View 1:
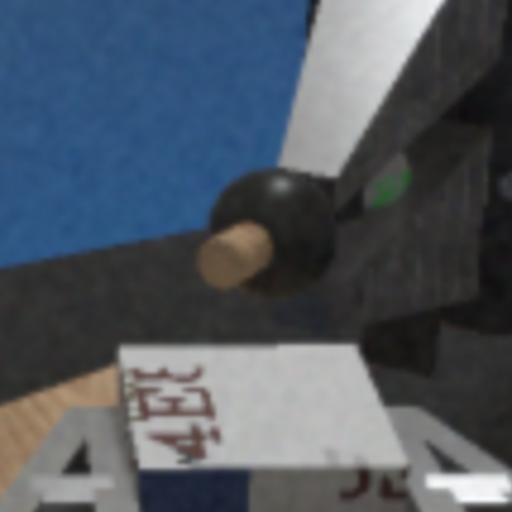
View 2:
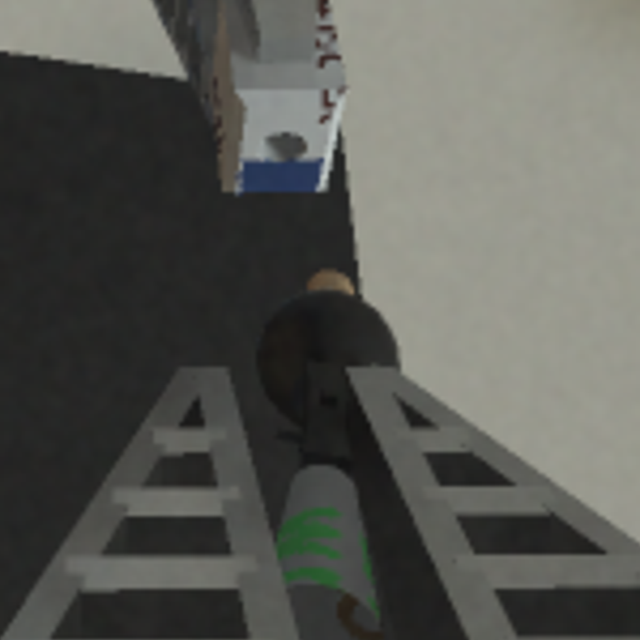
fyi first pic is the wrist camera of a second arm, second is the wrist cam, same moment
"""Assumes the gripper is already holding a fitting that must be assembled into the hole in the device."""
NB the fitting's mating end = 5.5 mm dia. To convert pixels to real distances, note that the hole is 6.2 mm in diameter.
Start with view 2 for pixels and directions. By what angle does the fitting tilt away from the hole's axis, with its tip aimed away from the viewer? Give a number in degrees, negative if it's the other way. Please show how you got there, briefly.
If it were straight, the fitting would be seen about 59° from end-on
It's seen about 27° from end-on
Its tail end leans 59 - 27 = 32° toward the viewer, so its tip points away from the viewer
So: 32
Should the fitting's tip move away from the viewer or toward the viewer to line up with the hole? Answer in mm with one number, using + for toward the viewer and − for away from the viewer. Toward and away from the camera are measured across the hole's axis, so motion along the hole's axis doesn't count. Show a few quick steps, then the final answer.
View 2: tip at (329,290), hole at (282,148)
View 1: tip at (220,264), hole at (236,406)
Let g be the gap along the axis, d the offset away from view 2's camera, and s the offset to the right in view 2
s ≈ 2.9 mm
In view 2 it looks 17.3 mm out along the axis: 0.8 g + 0.6 d - 0.01 s = 17.3
In view 1 it looks 2.6 mm across the axis (right is positive): -0.88 d + 0.48 s = 2.6
Solving: g = 22.7 mm, d = -1.4 mm
So: -1.4
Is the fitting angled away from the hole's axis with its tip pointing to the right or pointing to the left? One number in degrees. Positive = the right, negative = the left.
6
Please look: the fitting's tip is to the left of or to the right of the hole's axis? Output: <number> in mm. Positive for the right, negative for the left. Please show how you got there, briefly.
Tip at (329,290), hole at (282,148)
Gap along the axis ≈ 22.6 mm
Pushed straight in, it lands at (303,138)
Its miss has a component of 22.8 px to the right
Scale that way ≈ 7.78 px/mm
Offset = 22.8 / 7.78 = 2.9 mm
So: 2.9
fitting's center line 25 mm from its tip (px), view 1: (296,218)
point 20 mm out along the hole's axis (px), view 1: (205,298)
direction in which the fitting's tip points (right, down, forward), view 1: [-0.50, 0.07, -0.87]
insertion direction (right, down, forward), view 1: [0.02, 0.31, -0.95]
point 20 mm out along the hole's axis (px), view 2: (303,281)
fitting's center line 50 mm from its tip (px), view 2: (320,567)
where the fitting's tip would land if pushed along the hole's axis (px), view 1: (258,381)
